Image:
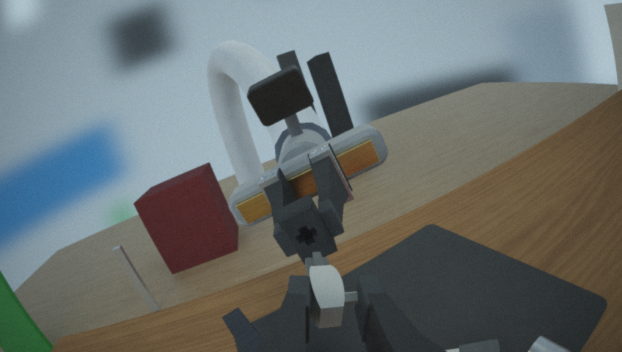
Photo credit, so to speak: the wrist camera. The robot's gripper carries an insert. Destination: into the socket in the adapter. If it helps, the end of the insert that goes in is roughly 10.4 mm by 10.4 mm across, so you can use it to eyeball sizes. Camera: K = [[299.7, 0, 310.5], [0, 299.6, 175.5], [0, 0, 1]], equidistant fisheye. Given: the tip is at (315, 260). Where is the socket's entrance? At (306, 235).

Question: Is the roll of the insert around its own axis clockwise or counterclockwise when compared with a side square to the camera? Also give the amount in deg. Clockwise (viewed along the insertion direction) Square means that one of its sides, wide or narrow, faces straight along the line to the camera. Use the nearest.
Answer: clockwise, 14°
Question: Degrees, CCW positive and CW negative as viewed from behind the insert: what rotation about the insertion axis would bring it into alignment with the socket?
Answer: 28°
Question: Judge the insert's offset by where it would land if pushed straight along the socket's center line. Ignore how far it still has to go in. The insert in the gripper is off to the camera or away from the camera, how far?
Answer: To the camera, 1.2 mm.
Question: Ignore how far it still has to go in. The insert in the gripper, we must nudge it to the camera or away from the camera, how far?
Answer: Away from the camera, 1.2 mm.
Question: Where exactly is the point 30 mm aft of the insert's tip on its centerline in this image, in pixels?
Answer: (327, 304)
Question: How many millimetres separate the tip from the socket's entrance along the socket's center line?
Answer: 26.8 mm
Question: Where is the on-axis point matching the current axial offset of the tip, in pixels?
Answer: (310, 263)
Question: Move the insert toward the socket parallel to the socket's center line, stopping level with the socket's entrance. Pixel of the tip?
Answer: (311, 233)
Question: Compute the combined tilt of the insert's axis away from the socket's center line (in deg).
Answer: 5°
